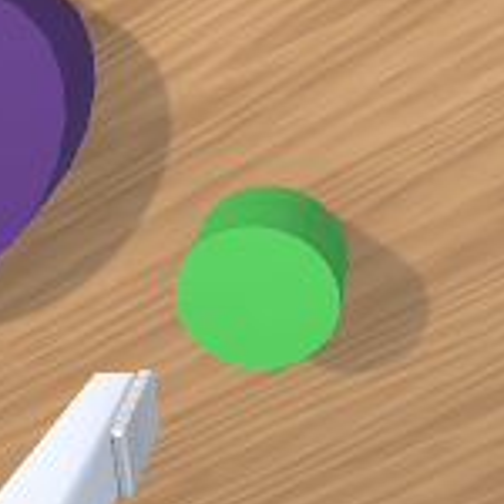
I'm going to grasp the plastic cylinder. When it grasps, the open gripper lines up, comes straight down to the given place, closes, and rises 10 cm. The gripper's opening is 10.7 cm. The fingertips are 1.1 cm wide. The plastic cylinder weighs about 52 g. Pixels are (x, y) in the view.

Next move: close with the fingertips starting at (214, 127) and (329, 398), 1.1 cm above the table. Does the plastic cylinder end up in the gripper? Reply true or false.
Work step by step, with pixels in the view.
Way in: clear.
The fingers overlap it by 1.6 cm from their tips.
Width at the pads: 5.1 cm
Once gripped, the pads press on it head-on.
Weight: about 52 g
Center of mass: (265, 275), 0.3 cm horizontally from the middle of where it's gripped
The pads can hold that.
Answer: true
